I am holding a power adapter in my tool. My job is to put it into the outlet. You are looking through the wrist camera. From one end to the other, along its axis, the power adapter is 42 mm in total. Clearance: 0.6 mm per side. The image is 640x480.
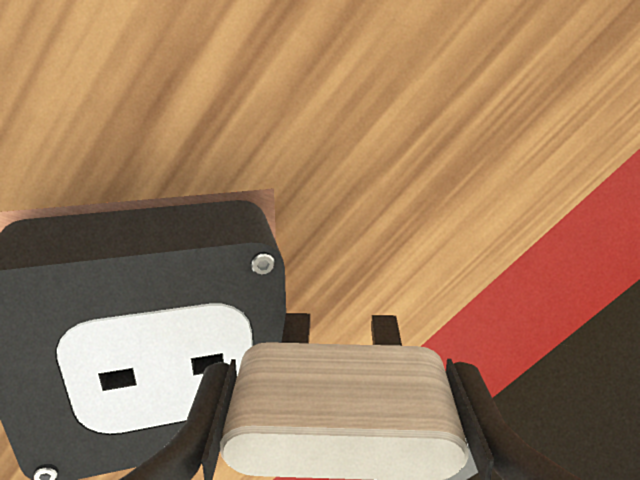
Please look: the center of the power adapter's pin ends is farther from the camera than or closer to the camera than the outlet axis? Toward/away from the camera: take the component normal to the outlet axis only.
Closer
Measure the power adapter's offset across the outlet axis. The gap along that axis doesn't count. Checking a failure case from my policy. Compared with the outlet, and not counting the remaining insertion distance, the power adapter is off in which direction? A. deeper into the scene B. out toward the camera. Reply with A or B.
B
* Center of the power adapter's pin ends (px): (340, 319)
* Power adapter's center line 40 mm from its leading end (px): (343, 450)
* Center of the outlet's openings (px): (163, 371)
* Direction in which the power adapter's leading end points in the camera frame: [0.03, -0.45, 0.89]
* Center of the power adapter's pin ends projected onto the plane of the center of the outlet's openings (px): (336, 310)
